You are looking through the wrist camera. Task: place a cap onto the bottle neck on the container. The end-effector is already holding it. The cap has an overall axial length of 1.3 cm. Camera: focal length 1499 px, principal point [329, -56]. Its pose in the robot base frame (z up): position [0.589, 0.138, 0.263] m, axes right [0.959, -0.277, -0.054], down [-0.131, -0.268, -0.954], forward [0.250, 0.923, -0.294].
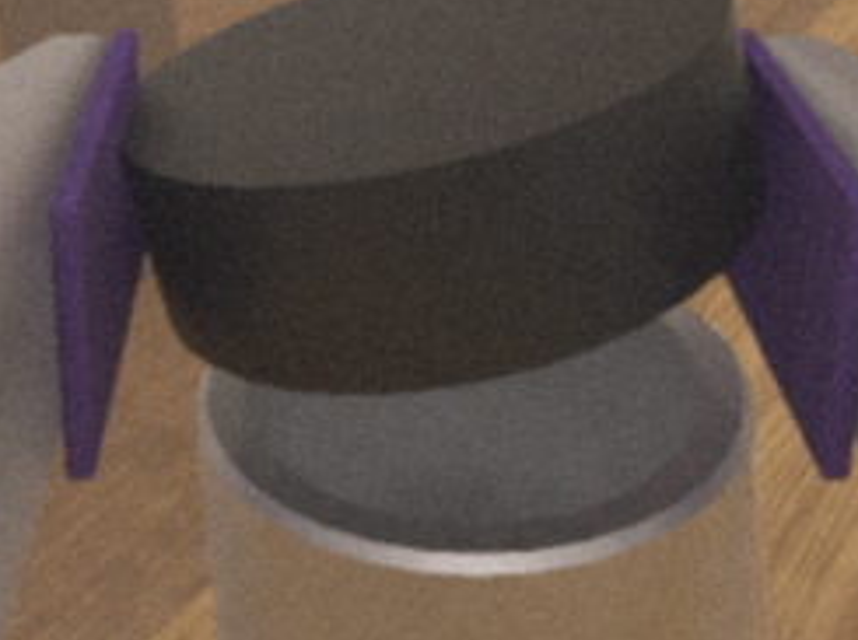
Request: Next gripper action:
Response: Tilt the cap's rear end 11° to the right and 2° nearer to the camera, pivoting on its bottom. Move the cap 4.4 mm nearer to the camera. Then push it straight on.
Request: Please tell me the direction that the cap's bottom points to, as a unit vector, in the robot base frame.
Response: [0.16, -0.10, -0.98]
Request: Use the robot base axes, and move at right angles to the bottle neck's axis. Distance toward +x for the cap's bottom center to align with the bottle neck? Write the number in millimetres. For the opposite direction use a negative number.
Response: -1.0
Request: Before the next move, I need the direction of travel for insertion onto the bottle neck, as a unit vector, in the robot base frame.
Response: [0.00, 0.00, -1.00]
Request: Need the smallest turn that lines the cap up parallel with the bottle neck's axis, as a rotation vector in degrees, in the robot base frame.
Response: [6, 9, 0]
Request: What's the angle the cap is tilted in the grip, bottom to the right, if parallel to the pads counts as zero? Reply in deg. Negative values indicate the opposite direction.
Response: +14
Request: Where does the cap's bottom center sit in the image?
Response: [458, 225]
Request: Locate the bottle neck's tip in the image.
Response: [470, 373]
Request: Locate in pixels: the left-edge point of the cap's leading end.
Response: [171, 280]
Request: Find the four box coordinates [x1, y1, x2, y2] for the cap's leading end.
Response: [167, 102, 767, 398]
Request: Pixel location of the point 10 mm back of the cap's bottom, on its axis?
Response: [426, 89]
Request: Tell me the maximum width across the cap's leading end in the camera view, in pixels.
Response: 613 px
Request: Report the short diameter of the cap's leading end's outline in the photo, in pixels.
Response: 267 px
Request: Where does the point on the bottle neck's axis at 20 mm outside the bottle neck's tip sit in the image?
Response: [462, 94]
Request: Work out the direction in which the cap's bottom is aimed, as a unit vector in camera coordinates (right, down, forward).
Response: [0.24, 0.94, 0.23]
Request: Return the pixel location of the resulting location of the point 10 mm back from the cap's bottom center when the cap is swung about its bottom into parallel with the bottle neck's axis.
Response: [454, 88]
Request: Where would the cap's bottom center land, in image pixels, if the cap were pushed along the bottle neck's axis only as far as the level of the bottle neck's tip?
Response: [462, 337]
